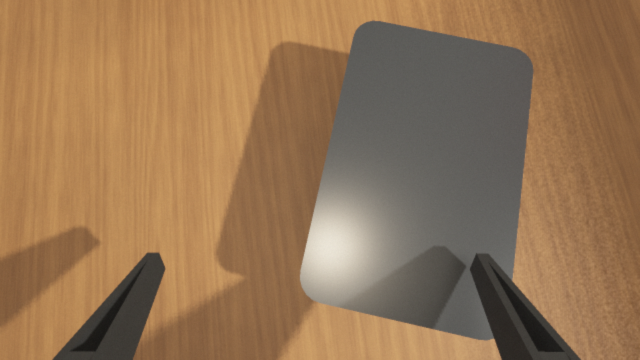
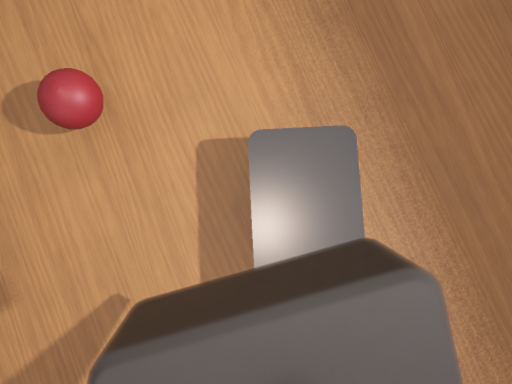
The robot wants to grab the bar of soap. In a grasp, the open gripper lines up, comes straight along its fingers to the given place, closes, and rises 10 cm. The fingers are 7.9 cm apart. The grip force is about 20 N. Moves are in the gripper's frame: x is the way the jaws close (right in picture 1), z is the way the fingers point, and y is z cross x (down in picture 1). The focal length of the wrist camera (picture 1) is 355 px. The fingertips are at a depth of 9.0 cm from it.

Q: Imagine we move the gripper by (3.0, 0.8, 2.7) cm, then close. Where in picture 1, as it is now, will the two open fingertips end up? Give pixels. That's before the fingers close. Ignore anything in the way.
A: (289, 212) and (529, 213)

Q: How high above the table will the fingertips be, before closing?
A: 0.7 cm

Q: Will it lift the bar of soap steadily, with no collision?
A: Yes
